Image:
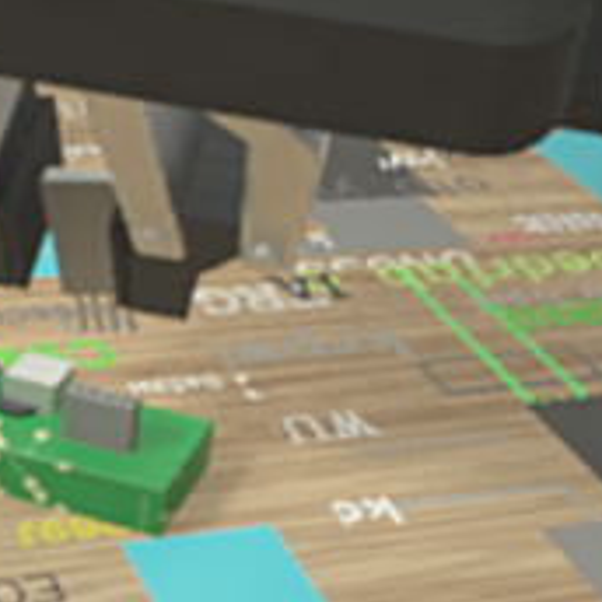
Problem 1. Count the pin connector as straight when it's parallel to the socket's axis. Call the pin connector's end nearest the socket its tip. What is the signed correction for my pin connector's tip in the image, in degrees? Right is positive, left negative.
-12°

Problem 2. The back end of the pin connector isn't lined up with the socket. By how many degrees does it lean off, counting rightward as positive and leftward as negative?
-12°

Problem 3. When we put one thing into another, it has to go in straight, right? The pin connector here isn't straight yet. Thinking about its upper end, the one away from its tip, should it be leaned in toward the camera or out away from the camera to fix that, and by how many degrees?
Out away from the camera, 11 degrees.

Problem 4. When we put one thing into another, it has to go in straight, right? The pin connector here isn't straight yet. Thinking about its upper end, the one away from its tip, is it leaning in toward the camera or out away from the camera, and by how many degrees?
In toward the camera, 11 degrees.
